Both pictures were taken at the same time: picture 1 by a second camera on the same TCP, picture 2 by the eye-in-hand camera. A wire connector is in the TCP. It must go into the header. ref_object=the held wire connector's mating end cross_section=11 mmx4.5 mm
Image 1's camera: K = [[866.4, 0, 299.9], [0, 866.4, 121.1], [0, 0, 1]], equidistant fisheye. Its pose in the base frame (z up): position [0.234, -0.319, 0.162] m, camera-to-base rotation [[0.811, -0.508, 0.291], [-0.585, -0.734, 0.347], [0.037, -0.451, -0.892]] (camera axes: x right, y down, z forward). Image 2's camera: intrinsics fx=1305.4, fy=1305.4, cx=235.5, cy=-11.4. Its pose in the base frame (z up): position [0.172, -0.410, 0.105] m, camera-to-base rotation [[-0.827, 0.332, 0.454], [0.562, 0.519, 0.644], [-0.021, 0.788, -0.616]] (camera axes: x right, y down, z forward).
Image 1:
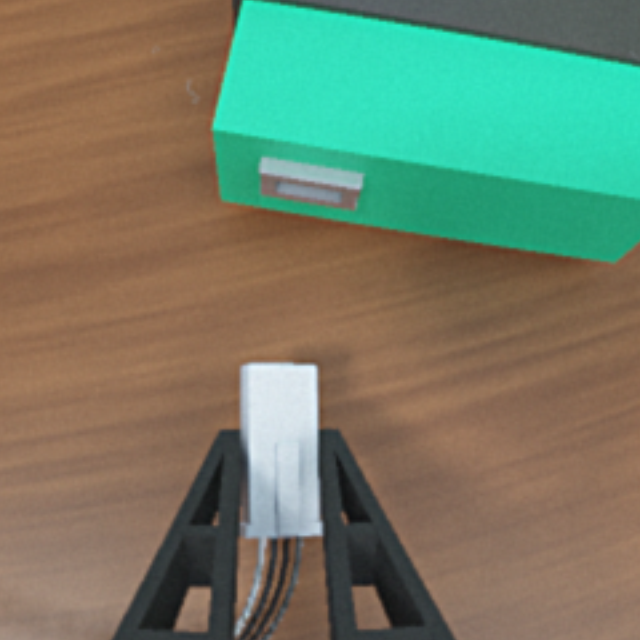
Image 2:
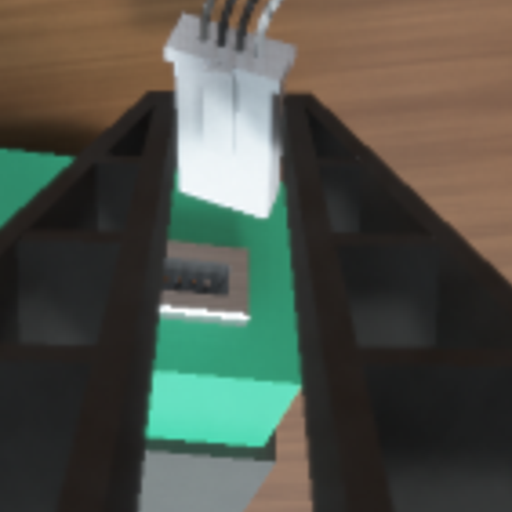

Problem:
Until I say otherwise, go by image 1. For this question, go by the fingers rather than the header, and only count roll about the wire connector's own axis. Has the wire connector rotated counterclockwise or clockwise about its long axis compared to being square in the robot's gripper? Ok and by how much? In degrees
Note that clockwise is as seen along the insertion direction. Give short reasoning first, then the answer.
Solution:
Across its tip, its midline runs from (244, 364) to (311, 366)
Square in the fingers, that would run from (242, 365) to (314, 365)
So it's rolled about 21° clockwise
Final answer: Clockwise, 21 deg
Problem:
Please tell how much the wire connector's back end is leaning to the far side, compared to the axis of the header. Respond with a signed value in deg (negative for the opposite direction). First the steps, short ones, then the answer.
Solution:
If it were straight, the wire connector would be seen about 79° from end-on
It's seen about 84° from end-on
Its back end leans 84 - 79 = 5° to the far side, so its tip points to the near side
Final answer: 5
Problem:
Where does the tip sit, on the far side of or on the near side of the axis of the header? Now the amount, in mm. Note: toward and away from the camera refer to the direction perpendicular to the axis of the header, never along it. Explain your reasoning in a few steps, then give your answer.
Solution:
Image 1: tip at (278, 365), header at (308, 192)
Image 2: tip at (228, 191), header at (188, 275)
Let g be the gap along the axis, d the offset away from image 1's camera, and s the offset to the right in image 1
s ≈ 0.1 mm
In image 1 it looks 27.2 mm out along the axis: 0.93 g + 0.38 d = 27.2
In image 2 it looks 10.8 mm out along the axis: 0.45 g + 0.86 d - 0.24 s = 10.8
Solving: g = 30.7 mm, d = -3.5 mm
Final answer: Near side, 3.5 mm
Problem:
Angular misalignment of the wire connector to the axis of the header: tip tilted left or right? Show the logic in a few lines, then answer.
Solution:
Tip at (278, 365)
20 mm back along its center line: (280, 494)
If it were straight, that would be at (255, 492)
The difference has a component of 24.6 px right
At about 6.68 px/mm, that's 24.6 / 6.68 = 3.7 mm
Its back end leans asin(3.7 / 20) = 11° that way, so its tip points left
Final answer: Left
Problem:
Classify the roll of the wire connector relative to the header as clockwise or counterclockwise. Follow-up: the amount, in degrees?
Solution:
Clockwise, 20 deg
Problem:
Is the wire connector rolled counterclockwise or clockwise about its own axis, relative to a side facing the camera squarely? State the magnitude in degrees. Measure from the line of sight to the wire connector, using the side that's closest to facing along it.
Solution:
Clockwise, 21 deg
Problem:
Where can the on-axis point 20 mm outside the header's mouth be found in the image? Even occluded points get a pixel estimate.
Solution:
(288, 304)
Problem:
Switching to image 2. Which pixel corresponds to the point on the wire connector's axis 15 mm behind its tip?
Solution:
(229, 113)
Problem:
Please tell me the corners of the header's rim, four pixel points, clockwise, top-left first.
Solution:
(148, 255), (229, 263), (229, 296), (146, 288)
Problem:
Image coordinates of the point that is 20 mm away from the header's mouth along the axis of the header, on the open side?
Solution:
(214, 207)
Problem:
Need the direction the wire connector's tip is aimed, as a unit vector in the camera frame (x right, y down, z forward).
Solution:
[-0.01, 0.68, 0.74]
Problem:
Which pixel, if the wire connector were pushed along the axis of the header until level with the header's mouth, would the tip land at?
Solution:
(186, 300)
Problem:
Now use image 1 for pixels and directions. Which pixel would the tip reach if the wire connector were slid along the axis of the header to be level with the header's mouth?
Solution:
(310, 184)
